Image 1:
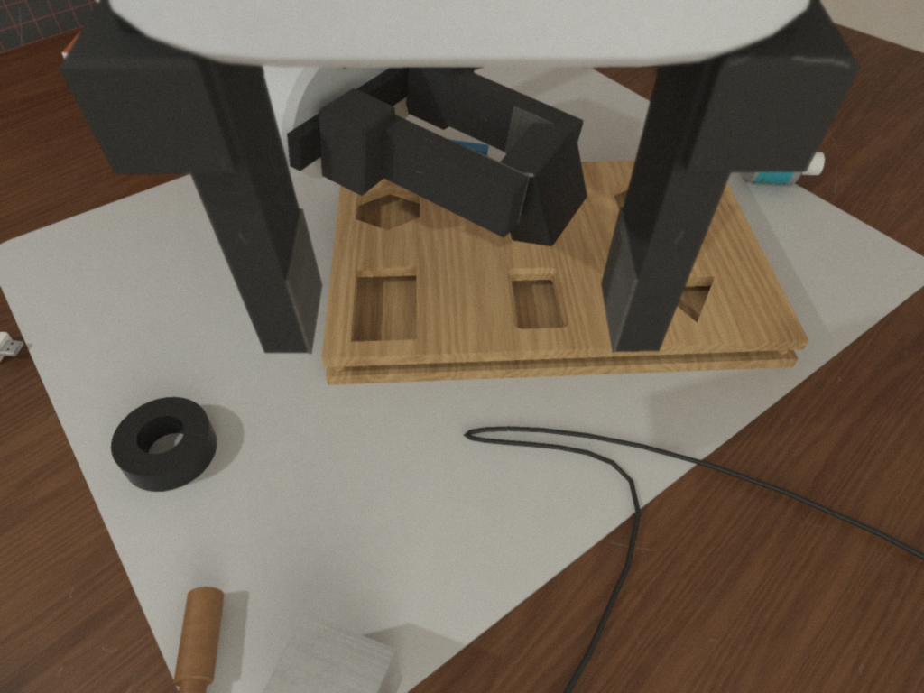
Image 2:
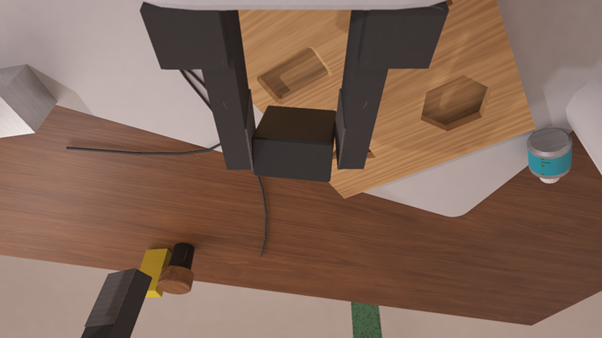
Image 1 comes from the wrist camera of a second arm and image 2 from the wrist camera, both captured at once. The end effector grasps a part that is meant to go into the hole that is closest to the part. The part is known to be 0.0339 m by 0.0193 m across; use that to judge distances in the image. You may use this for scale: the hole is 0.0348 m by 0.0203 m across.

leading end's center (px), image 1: (550, 218)
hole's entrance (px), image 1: (536, 297)
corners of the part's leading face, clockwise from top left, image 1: (548, 193), (586, 197), (551, 246), (513, 240)
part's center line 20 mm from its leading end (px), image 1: (540, 178)
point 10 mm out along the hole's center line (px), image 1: (538, 281)
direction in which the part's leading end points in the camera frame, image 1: [0.27, 0.67, 0.69]
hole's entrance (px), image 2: (294, 77)
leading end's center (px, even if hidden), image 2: (301, 125)
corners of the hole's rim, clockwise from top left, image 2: (258, 78), (310, 48), (329, 75), (280, 102)
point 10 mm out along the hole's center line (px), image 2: (293, 87)
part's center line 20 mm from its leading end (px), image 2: (295, 144)
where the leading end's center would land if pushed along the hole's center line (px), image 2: (303, 76)
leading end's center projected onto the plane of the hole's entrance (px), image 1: (540, 290)
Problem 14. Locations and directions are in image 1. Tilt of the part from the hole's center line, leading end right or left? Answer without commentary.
right
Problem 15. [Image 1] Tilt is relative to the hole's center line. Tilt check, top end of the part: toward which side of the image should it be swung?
Right
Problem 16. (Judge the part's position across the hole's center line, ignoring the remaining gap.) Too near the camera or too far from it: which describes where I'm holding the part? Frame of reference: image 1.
Too far from it.
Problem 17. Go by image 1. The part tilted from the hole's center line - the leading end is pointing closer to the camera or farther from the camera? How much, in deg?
1 deg closer
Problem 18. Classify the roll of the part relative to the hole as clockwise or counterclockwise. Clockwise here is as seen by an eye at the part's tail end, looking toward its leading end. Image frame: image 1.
clockwise
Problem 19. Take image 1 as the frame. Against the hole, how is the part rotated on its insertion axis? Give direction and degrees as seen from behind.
Clockwise 35°
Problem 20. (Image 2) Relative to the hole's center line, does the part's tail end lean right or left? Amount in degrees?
6 deg left
